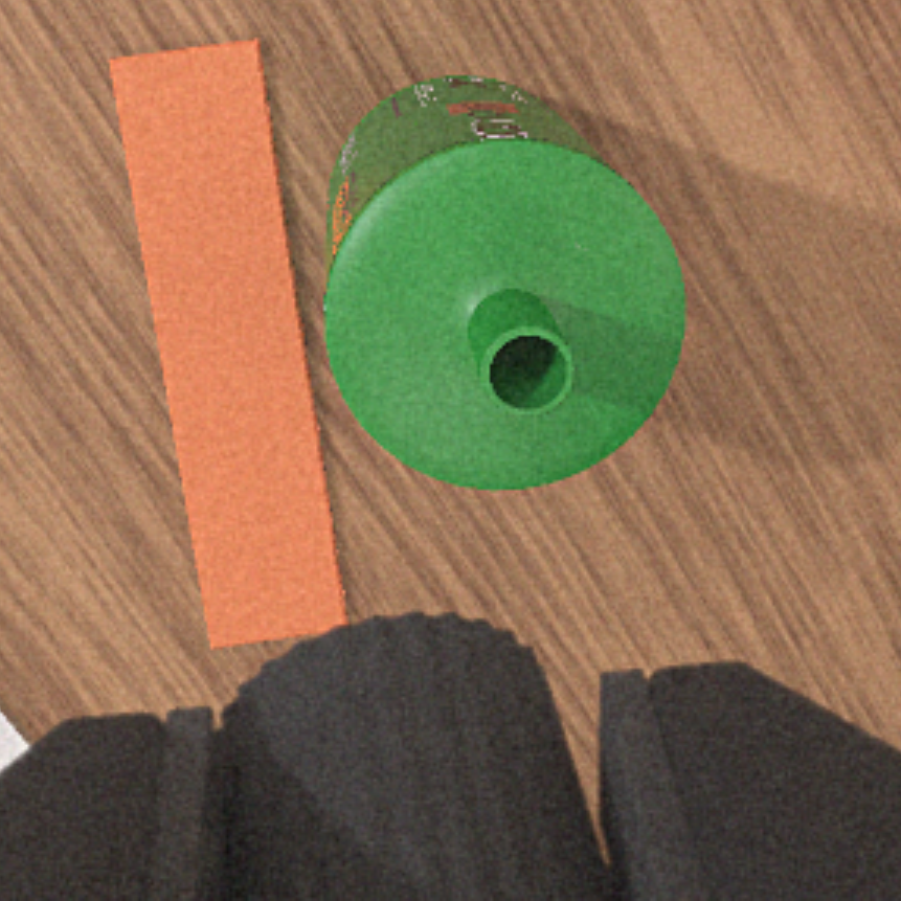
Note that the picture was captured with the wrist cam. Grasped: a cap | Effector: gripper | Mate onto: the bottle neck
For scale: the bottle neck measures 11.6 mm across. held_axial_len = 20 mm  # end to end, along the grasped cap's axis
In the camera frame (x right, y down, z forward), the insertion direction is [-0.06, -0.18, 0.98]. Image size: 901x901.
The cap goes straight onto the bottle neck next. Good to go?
Not yet. Swing the cap's rear end 2.5 deg left and 24.4 deg to the near side, pivoting on its leading end. Shift the cap 17 mm right and 19 mm to the far side. Then guide it straight on.
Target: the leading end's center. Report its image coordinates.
x=383, y=723
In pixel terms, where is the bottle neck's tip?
x=528, y=372
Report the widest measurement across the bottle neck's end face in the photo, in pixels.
95
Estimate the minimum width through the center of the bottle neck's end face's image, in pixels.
90
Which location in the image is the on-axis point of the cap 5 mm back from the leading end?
x=401, y=814
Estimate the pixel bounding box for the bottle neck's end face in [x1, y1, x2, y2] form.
[481, 327, 575, 417]
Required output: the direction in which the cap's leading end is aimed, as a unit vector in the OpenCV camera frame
[-0.20, -0.54, 0.81]
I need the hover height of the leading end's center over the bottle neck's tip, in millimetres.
92
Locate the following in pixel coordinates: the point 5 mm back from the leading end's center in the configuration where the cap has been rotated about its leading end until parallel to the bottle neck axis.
x=387, y=784
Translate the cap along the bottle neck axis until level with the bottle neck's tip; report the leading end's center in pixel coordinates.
x=356, y=262
